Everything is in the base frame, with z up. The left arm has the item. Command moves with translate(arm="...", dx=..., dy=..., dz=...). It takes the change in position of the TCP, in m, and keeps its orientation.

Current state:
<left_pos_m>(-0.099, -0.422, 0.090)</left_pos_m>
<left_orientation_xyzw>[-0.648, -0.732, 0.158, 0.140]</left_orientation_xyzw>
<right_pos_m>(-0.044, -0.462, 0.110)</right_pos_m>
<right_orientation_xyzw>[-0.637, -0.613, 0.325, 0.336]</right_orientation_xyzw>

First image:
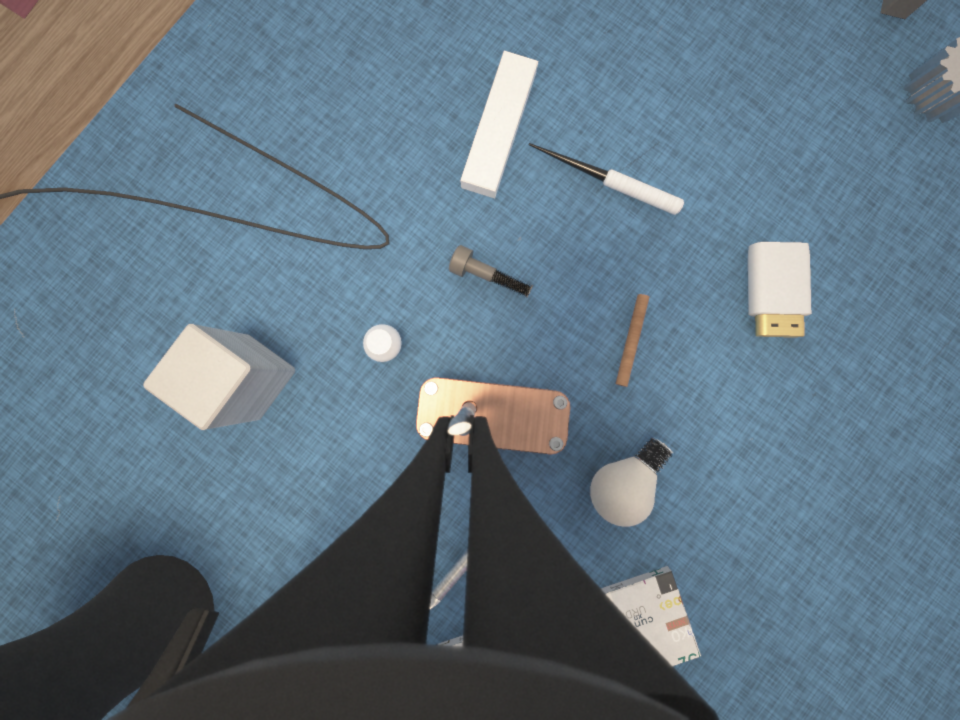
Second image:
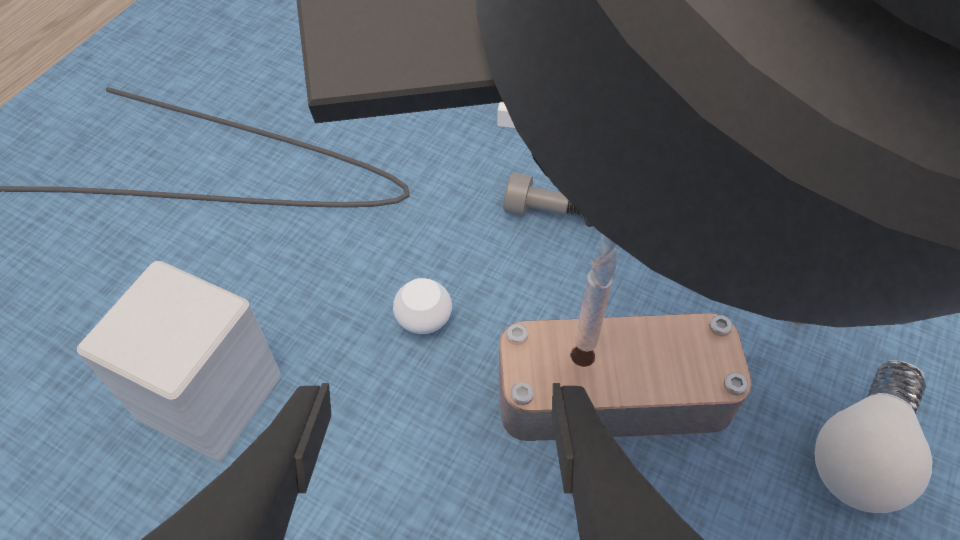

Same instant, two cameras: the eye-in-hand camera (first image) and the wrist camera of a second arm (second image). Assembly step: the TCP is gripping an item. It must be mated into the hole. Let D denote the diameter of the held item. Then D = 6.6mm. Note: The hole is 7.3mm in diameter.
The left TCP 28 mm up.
translate(arm="left", dx=0.000, dy=0.000, dz=0.028)
